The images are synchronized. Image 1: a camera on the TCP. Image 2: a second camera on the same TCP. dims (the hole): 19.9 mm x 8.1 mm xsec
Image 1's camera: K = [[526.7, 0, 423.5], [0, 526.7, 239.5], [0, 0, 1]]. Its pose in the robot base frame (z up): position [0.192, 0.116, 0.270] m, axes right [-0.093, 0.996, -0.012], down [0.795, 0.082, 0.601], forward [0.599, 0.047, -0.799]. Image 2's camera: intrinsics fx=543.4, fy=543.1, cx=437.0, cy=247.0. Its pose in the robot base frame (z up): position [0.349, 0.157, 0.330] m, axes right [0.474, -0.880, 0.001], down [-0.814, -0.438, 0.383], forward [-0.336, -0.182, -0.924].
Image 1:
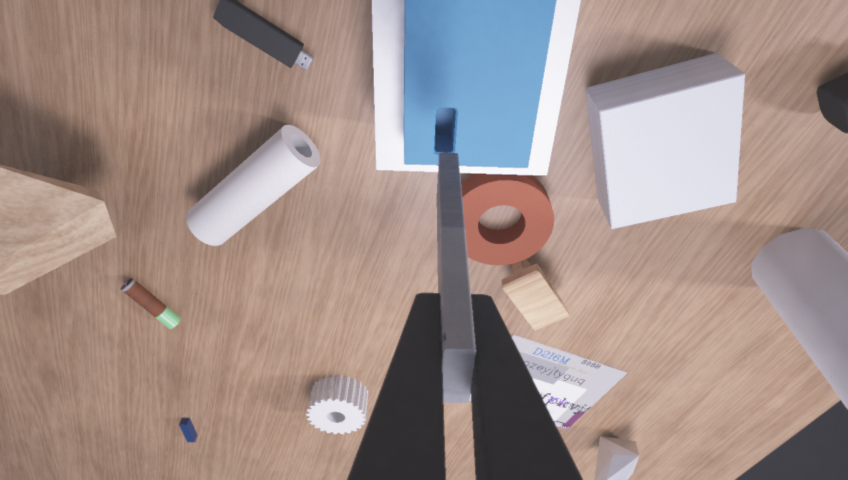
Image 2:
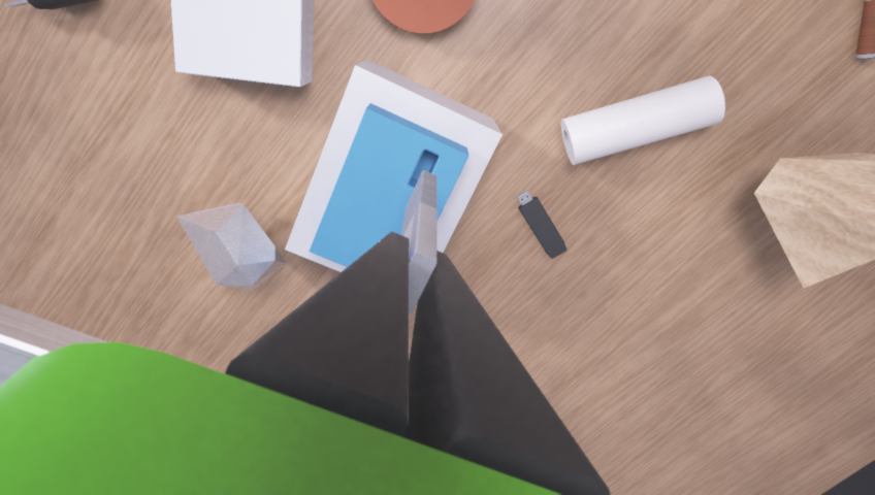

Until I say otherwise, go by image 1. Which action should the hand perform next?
It's lined up and straight, so slide it straight in.
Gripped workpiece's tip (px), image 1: [447, 176]
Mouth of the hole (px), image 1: [444, 131]
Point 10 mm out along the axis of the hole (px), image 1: [445, 142]
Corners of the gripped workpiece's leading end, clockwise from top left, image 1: [438, 152], [458, 152], [455, 198], [436, 198]
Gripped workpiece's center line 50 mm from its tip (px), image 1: [451, 265]
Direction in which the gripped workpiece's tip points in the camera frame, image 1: [0.01, -0.60, 0.80]
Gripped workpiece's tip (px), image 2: [421, 192]
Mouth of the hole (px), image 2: [423, 171]
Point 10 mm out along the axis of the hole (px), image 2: [423, 176]
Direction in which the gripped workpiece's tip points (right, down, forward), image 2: [0.00, -0.38, 0.92]
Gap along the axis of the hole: 36 mm
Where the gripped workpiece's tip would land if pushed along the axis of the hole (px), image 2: [423, 170]
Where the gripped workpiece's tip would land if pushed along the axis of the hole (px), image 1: [445, 131]
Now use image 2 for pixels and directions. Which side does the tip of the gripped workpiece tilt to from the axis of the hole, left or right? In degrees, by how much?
0.0°
